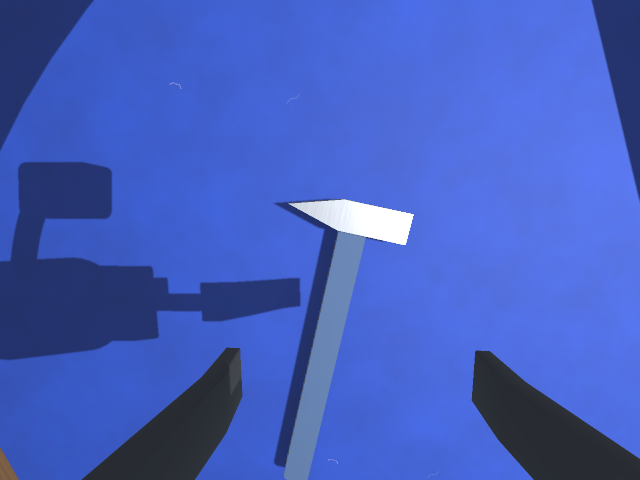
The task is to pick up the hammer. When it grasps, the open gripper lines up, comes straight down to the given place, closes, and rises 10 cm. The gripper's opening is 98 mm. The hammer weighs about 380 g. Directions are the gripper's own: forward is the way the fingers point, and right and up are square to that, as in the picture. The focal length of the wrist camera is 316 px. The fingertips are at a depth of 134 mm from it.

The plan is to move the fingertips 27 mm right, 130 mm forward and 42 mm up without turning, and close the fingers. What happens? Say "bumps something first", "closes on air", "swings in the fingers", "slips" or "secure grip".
secure grip

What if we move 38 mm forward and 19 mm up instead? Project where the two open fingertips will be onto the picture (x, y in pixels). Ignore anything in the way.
(259, 300) and (444, 301)

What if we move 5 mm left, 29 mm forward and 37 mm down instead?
(250, 405) and (434, 409)

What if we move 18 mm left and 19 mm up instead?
(198, 329) and (433, 331)

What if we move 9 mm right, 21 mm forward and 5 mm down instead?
(271, 359) and (472, 362)

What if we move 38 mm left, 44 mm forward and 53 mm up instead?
(190, 235) and (370, 235)

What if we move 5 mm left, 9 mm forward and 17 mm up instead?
(234, 327) and (455, 329)

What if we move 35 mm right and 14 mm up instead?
(321, 343) and (562, 346)
